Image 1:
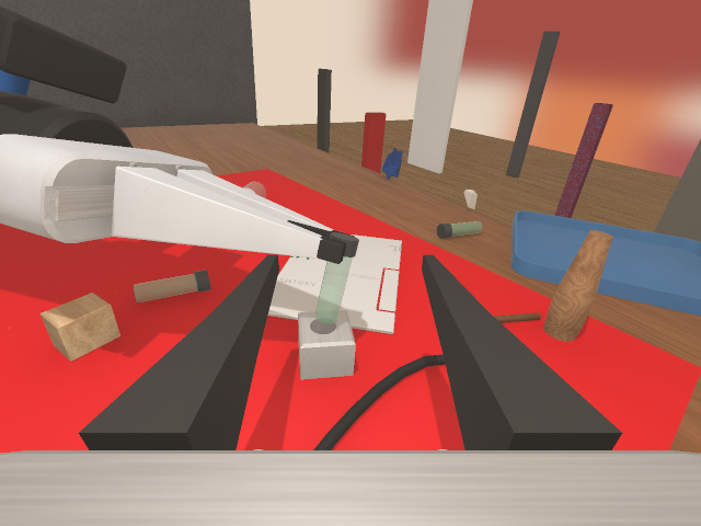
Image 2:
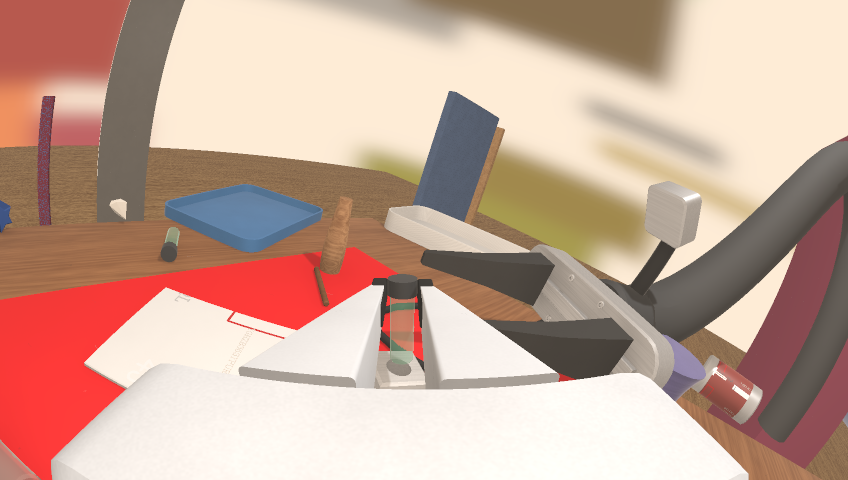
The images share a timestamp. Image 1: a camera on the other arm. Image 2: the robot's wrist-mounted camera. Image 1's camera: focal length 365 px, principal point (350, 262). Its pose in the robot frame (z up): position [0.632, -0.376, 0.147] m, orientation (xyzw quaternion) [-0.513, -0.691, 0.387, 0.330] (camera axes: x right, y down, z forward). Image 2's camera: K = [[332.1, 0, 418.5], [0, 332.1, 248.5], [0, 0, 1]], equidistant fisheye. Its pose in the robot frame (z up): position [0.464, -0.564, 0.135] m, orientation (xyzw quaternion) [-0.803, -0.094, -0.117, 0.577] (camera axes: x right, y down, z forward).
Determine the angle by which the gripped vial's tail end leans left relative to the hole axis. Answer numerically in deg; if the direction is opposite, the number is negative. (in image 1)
-11

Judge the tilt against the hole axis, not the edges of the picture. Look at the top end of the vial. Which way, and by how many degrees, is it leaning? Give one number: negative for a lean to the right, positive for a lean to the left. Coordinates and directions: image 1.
-11°
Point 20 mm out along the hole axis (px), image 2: (409, 338)
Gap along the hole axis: 4.9 mm
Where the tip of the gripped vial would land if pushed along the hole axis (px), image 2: (399, 365)
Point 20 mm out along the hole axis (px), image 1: (324, 294)
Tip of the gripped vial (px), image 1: (325, 319)
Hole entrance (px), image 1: (323, 325)
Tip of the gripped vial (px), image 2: (401, 359)
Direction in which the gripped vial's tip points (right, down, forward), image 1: [-0.23, 0.94, 0.25]

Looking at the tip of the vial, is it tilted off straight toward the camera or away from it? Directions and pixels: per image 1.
Toward

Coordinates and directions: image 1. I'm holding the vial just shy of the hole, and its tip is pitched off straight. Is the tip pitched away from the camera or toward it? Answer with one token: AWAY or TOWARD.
TOWARD
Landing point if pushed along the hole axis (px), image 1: (325, 326)
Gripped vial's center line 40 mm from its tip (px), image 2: (402, 288)
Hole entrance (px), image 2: (398, 367)
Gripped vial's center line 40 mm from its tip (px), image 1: (342, 246)
